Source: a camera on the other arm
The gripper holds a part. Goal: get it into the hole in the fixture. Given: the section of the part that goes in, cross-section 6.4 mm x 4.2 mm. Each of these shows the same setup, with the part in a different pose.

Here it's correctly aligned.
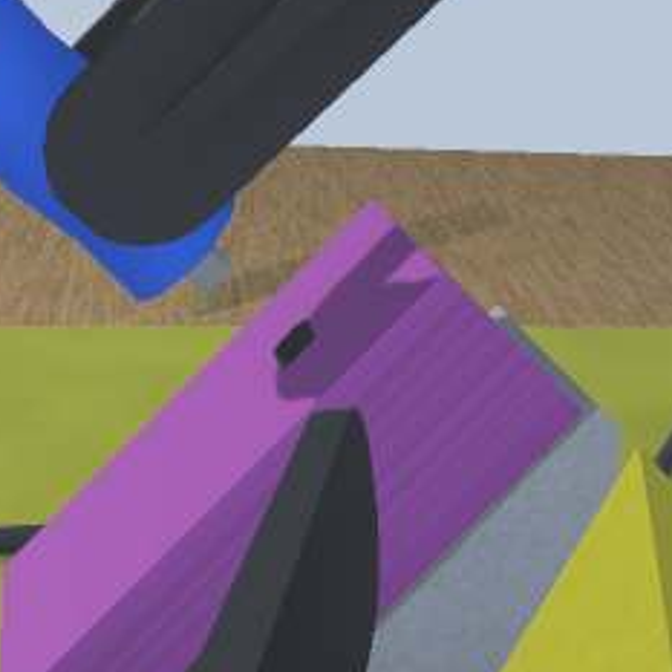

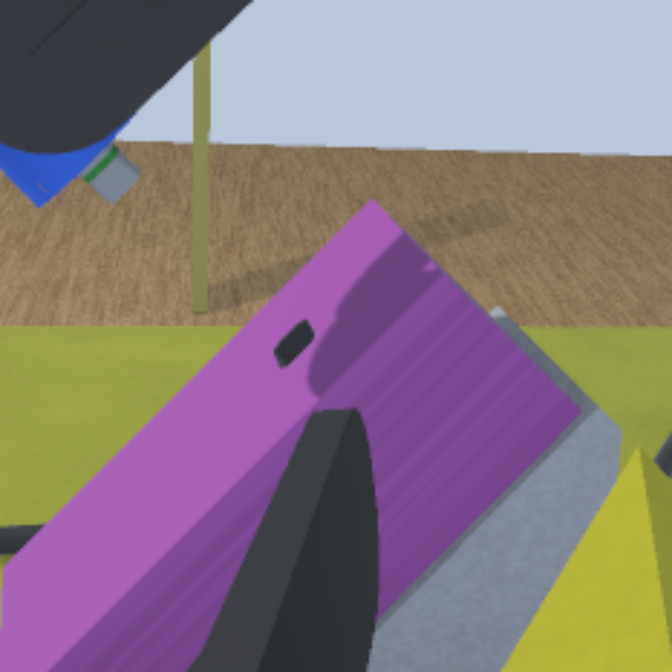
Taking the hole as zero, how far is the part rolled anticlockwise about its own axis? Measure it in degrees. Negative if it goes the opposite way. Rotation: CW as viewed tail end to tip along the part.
0
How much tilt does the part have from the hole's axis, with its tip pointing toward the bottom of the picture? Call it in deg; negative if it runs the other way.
+1
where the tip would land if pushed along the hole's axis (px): [300, 343]
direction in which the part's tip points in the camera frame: [0.67, 0.68, 0.30]

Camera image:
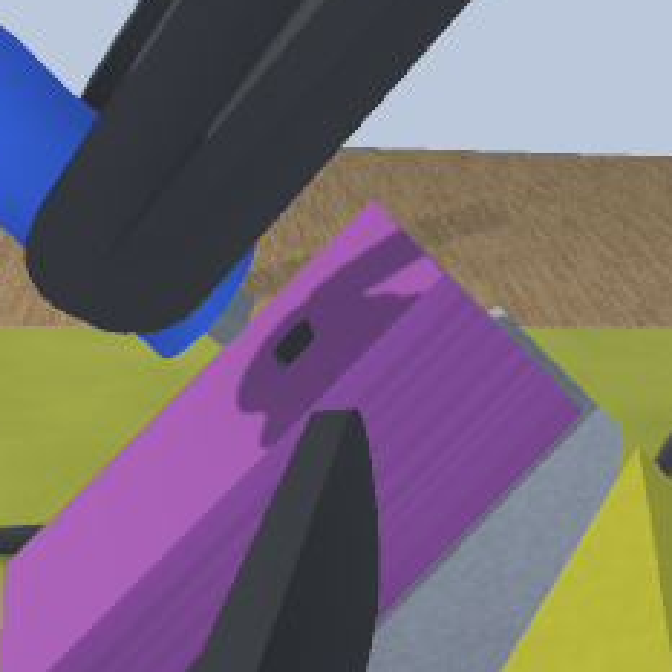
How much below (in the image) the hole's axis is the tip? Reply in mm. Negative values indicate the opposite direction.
+2
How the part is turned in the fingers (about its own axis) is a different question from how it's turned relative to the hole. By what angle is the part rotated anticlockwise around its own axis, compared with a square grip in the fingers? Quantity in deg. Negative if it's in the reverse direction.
-1
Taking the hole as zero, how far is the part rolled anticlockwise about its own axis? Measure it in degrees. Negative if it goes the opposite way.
-29
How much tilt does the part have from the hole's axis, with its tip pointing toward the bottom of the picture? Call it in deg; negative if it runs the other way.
-2
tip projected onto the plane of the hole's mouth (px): [270, 351]
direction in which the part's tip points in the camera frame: [0.67, 0.62, 0.41]

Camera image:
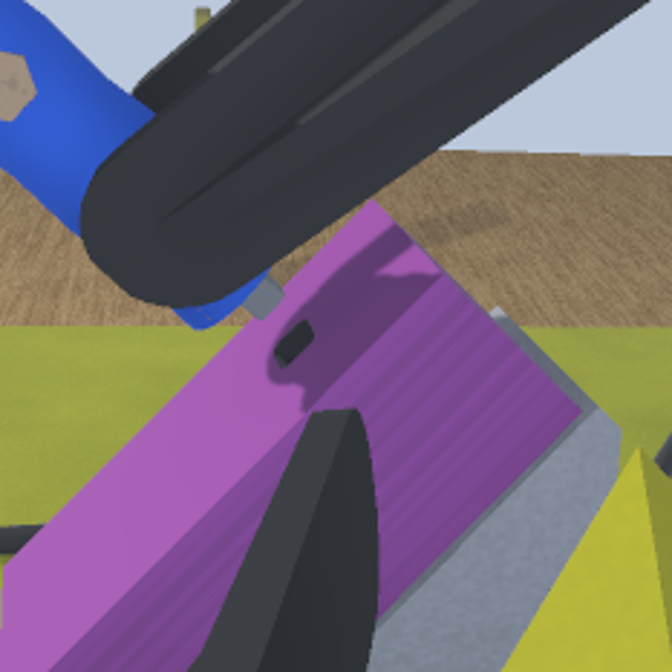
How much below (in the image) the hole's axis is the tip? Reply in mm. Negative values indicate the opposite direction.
-2
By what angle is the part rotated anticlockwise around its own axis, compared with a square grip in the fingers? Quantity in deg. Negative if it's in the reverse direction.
+22
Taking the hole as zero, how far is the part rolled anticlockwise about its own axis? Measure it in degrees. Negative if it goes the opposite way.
+2
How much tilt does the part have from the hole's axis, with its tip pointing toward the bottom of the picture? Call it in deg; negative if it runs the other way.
-2
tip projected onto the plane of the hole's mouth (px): [299, 329]
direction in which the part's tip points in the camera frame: [0.67, 0.63, 0.39]

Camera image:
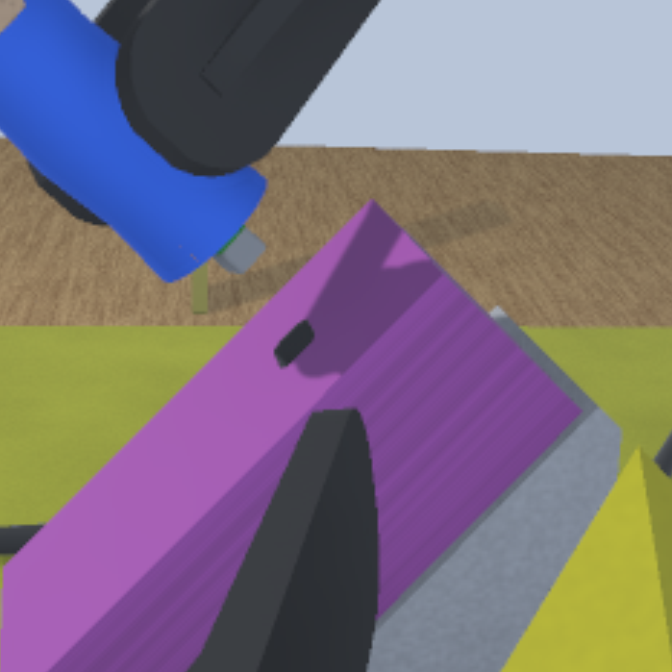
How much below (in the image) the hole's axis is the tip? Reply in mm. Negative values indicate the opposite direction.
-3
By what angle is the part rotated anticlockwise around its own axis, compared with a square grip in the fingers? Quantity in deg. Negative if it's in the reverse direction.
-22
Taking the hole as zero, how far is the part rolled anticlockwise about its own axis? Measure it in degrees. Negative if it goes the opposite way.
+16
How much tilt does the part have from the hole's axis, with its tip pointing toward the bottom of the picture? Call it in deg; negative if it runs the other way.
0
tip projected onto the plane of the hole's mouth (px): [318, 324]
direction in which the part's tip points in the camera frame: [0.66, 0.66, 0.36]

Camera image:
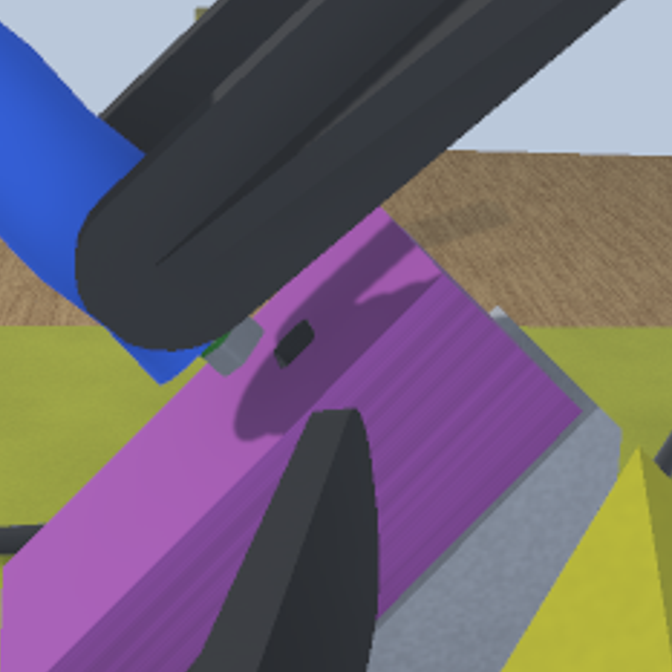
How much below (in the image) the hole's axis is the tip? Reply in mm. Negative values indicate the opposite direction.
+4
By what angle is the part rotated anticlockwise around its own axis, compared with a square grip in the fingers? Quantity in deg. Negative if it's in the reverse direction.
-30
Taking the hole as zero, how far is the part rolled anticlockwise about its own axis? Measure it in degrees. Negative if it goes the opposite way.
-38
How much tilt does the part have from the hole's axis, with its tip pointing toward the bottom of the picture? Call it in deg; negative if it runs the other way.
+1
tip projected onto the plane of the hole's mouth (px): [271, 377]
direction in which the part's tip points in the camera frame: [0.68, 0.68, 0.27]

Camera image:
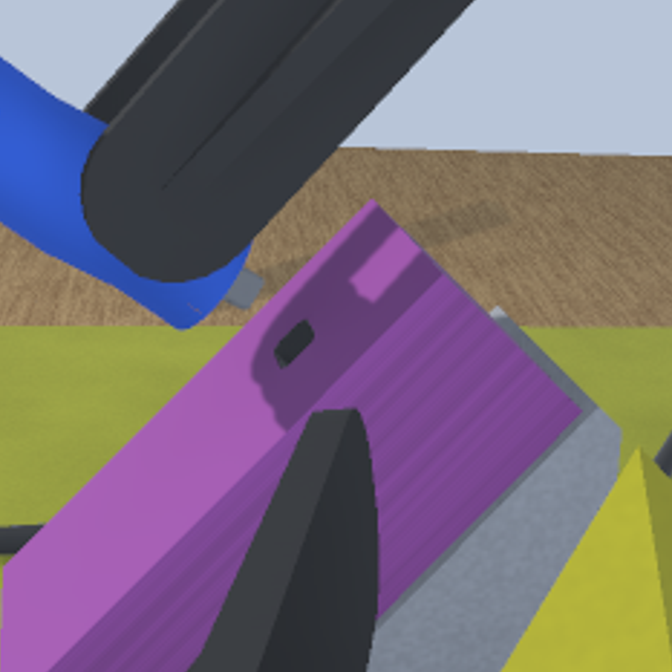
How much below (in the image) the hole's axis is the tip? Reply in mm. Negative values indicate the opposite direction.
-1
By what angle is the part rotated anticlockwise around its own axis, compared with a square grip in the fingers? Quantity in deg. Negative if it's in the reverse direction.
+5
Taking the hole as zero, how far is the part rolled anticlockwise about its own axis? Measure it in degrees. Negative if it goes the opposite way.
+13
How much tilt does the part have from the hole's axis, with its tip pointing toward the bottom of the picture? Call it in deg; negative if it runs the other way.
-10
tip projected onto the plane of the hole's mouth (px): [287, 327]
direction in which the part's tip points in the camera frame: [0.75, 0.51, 0.43]
